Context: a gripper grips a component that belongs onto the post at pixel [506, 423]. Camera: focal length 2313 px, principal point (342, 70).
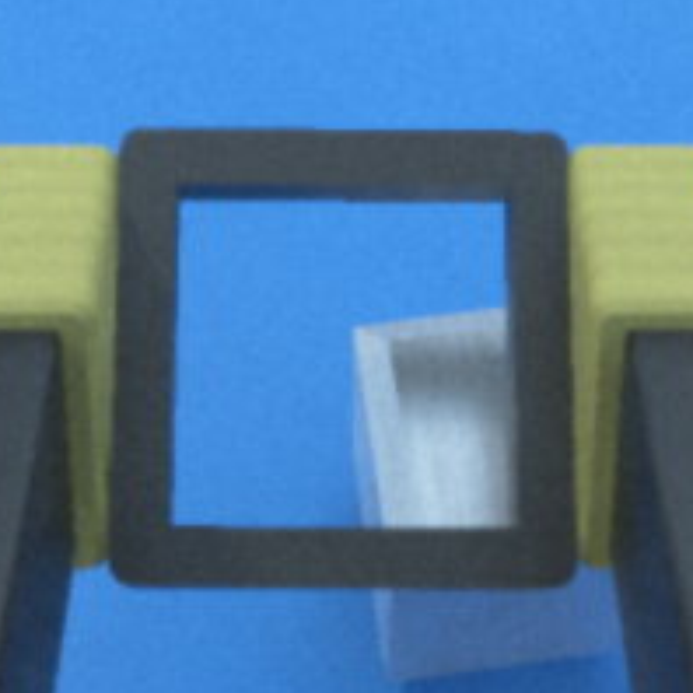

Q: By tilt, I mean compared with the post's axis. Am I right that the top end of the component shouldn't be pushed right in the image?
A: Yes

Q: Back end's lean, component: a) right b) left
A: a

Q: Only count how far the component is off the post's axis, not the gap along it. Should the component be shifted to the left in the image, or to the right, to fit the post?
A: It should be shifted to the right.

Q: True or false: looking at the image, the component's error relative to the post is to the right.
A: False

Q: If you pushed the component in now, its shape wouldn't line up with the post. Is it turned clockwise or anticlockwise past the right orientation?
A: It's turned clockwise past it.

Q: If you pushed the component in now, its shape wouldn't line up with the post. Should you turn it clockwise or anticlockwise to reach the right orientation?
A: Turn it anticlockwise.

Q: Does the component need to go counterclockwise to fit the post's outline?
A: Yes

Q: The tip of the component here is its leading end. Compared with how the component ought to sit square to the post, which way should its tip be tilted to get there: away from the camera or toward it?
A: Toward it

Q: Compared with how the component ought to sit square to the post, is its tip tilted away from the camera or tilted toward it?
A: Away from the camera

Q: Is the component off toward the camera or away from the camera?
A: toward the camera

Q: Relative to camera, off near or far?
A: Near

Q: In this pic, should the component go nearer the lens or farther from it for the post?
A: Farther
